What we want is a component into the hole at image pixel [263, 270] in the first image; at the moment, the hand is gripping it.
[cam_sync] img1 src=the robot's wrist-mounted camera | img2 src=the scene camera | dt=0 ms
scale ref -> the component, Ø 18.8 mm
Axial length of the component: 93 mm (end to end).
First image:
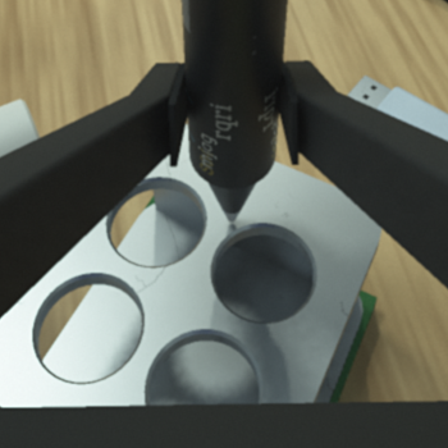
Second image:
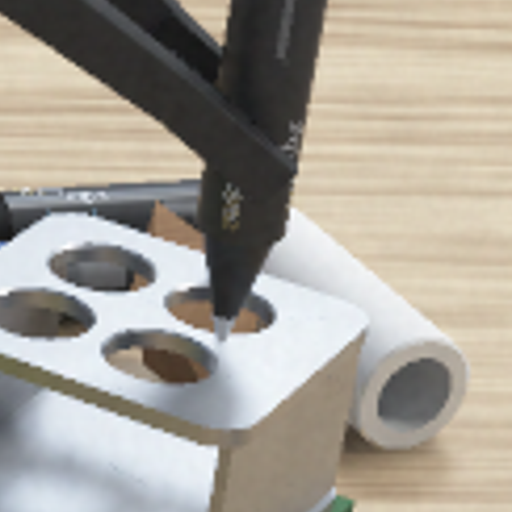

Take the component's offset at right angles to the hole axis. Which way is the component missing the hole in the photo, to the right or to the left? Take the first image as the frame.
It's missing it to the left.

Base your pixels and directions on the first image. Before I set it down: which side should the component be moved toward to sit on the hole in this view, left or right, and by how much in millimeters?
Right, 8 millimeters

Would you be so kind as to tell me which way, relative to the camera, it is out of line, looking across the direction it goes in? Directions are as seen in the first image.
Away from the camera
